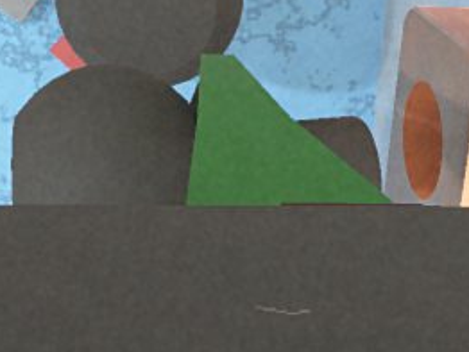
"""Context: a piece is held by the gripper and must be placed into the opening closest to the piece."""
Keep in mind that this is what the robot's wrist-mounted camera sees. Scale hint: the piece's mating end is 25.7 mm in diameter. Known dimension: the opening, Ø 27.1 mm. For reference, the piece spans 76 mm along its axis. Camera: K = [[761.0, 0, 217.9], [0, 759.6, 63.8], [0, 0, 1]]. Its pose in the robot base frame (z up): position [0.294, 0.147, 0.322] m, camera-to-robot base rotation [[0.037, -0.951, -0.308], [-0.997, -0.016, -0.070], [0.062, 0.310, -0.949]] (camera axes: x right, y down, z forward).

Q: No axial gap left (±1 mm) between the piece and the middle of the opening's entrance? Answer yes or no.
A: no
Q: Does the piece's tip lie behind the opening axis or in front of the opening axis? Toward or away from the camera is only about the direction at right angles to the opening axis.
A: behind
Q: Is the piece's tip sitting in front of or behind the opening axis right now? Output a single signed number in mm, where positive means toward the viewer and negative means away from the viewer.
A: -3
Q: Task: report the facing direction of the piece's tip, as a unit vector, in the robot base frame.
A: [0.06, -0.99, -0.11]
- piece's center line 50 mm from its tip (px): (145, 191)
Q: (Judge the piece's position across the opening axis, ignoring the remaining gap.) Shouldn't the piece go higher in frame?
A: Yes
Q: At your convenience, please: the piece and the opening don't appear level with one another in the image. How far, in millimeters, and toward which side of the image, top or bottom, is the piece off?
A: Toward the bottom, 7 mm
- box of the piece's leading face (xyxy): [344, 117, 382, 223]
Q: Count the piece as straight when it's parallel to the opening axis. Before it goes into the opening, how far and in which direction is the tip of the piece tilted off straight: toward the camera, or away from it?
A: 4° away from the camera
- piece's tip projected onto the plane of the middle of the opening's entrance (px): (416, 170)
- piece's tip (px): (362, 170)
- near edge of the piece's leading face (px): (381, 171)
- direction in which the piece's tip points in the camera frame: [0.98, -0.07, 0.16]
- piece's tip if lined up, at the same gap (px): (365, 139)
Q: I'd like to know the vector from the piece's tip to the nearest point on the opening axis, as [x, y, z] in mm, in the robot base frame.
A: [7.9, 0.0, 0.1]
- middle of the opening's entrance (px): (421, 139)
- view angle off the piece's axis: 71°
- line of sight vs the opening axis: 71°
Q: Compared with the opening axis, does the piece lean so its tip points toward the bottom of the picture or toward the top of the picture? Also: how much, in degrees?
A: up, 6°
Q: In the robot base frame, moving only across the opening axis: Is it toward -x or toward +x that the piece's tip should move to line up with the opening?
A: +x
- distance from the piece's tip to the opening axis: 8 mm
